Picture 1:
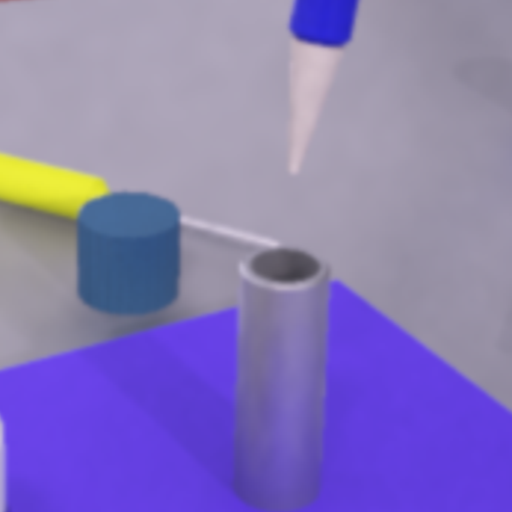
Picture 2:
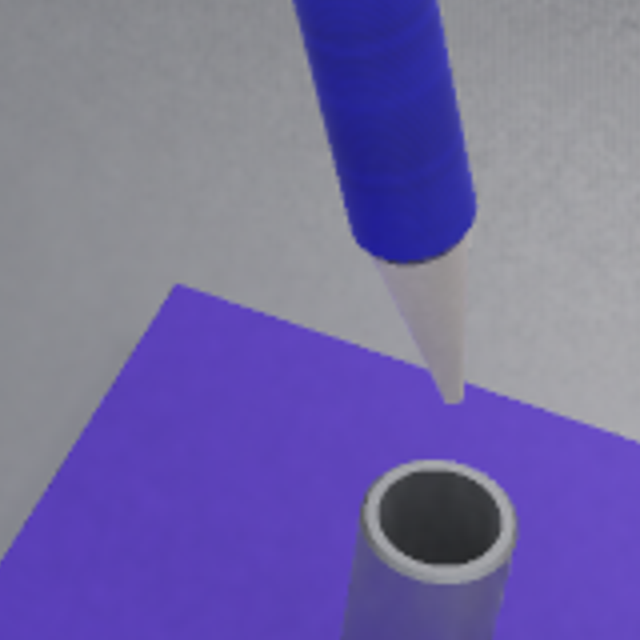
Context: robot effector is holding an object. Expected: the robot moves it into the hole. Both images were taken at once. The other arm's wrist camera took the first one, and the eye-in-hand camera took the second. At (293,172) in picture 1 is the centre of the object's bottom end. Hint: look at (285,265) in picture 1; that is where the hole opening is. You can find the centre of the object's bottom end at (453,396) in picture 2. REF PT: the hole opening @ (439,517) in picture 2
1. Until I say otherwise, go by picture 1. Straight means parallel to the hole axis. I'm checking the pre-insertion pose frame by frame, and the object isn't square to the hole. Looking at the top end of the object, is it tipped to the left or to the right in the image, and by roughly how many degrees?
To the right, about 8°
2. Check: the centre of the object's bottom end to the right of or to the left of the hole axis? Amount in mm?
1 mm right
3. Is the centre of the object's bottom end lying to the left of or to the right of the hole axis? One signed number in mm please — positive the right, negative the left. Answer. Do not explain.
1
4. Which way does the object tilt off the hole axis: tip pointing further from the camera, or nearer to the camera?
nearer
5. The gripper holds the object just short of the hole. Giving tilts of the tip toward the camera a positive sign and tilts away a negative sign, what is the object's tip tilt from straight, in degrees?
+13°
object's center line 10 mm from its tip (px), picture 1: (308,91)
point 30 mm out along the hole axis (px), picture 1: (293,36)
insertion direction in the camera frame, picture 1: [-0.03, 0.94, 0.34]
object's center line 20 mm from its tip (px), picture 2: (405,179)
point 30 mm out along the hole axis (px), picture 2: (501,206)
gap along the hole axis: 12 mm
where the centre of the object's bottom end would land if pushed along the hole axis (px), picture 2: (431,513)
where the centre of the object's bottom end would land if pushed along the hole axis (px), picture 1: (289,264)
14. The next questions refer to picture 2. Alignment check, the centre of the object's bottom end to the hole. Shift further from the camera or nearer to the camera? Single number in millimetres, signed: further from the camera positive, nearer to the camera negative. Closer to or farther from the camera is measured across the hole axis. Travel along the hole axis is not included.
0
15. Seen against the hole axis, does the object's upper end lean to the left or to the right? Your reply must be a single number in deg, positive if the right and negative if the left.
-15
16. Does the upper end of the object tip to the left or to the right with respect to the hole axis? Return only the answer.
left
